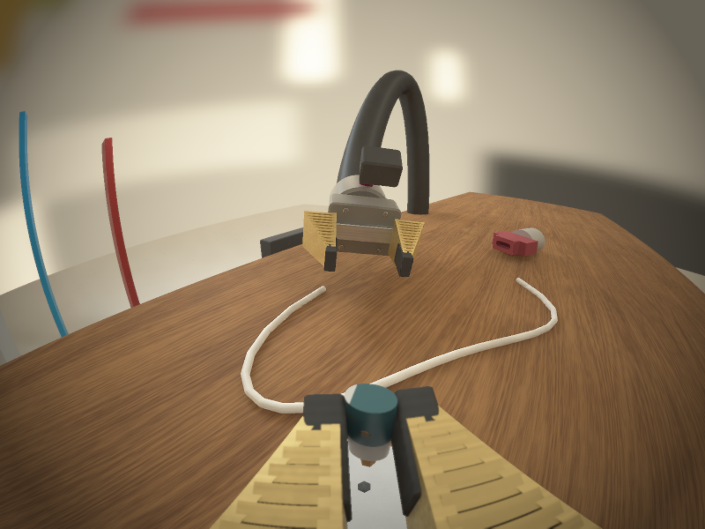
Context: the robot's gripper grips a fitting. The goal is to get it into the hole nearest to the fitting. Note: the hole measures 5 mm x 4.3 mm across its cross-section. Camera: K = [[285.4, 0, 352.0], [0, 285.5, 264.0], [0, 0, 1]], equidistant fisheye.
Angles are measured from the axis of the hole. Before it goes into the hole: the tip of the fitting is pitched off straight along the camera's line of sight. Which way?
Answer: Away from the lens

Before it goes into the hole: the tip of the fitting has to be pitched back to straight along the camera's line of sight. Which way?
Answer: Toward the lens

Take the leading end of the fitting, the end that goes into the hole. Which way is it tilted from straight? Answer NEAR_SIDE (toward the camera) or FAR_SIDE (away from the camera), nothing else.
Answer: FAR_SIDE

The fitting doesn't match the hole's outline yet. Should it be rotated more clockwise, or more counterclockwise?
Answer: It should be rotated more clockwise.

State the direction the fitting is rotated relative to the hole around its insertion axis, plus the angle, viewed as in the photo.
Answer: counterclockwise, 12°

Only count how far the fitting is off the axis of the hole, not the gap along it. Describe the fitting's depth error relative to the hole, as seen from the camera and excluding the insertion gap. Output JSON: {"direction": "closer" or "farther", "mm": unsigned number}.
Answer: {"direction": "closer", "mm": 4.4}

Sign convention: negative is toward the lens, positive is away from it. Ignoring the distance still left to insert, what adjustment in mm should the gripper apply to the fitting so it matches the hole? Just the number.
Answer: 4.4

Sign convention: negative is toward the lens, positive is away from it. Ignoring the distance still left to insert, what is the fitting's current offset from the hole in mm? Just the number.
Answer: -4.4

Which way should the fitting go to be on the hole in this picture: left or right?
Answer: left

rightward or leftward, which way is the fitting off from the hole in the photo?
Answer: rightward

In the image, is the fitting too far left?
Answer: No
